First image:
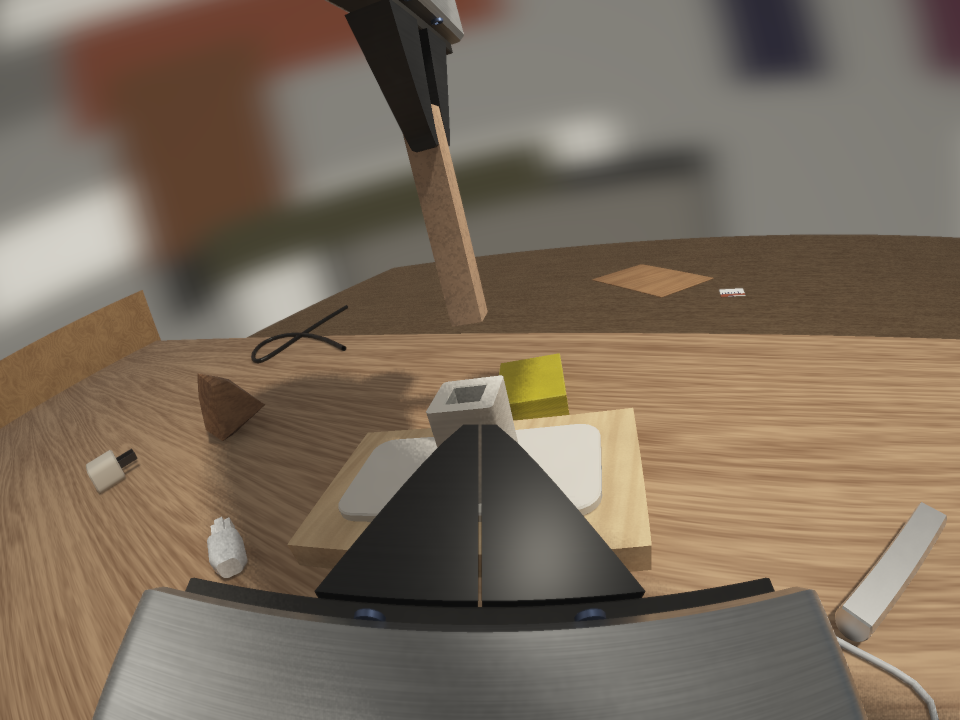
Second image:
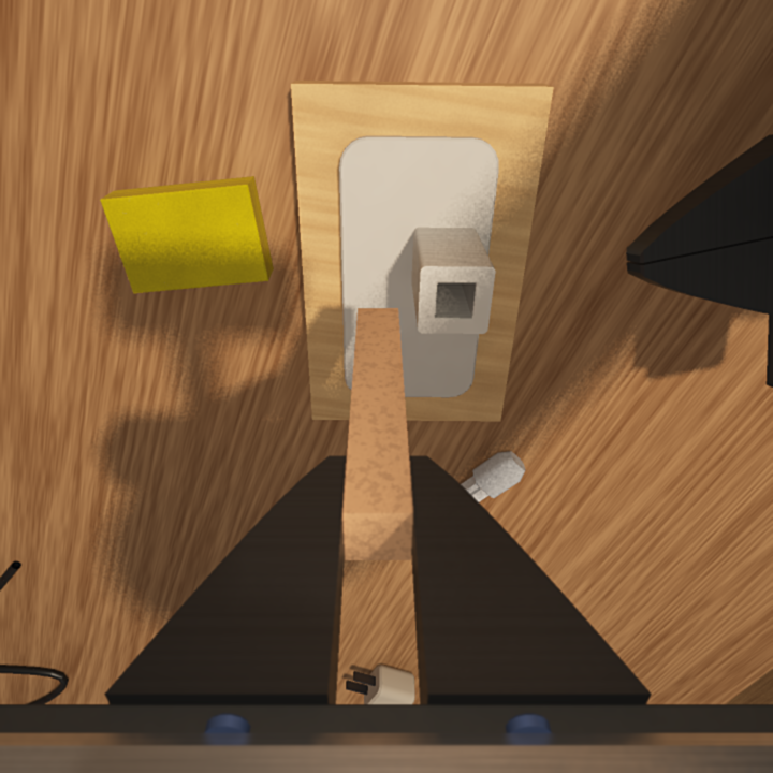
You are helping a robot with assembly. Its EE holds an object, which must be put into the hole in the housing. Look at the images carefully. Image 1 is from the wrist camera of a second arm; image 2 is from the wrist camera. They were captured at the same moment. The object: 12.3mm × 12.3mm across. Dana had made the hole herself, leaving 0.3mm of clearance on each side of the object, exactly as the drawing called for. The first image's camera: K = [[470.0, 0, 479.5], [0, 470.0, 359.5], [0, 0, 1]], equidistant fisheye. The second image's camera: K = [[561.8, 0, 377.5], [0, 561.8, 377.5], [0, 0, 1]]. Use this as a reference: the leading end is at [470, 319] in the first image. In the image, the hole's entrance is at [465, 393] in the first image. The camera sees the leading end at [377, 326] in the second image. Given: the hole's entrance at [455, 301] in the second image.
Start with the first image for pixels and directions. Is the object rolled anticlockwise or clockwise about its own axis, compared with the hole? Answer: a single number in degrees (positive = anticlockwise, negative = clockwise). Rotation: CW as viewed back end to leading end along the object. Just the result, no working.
+1
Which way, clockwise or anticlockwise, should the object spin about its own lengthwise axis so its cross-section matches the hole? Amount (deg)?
1° clockwise
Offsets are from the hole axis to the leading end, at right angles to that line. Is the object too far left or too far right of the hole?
right
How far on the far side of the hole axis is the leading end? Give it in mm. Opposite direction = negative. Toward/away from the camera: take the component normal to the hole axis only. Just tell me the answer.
+24.7
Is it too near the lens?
No
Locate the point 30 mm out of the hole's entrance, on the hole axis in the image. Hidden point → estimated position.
[445, 316]
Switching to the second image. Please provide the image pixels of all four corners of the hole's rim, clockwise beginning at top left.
[437, 283], [476, 283], [472, 318], [434, 318]
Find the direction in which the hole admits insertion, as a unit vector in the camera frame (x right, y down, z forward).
[0.00, -0.53, 0.85]
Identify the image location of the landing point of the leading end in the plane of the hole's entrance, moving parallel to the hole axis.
[377, 299]
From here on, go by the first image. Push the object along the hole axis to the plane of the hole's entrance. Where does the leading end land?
[481, 363]
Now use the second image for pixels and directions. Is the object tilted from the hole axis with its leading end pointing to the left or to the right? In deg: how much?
0°
